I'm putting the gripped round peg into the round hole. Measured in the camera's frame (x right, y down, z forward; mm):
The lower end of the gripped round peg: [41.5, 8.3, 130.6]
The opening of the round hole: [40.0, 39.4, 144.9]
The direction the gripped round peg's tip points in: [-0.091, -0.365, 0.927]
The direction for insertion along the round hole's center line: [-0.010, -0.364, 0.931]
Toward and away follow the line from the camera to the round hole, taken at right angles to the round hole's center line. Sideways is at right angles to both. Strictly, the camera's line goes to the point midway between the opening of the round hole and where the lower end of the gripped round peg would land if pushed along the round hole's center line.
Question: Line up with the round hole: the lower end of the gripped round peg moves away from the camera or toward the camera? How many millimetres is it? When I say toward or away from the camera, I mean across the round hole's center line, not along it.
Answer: Away, 28.8 mm

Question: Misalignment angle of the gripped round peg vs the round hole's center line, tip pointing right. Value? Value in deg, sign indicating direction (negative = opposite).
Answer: -4

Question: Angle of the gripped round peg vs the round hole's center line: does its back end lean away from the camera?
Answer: Yes

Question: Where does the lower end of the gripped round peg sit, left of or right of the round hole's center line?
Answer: Right
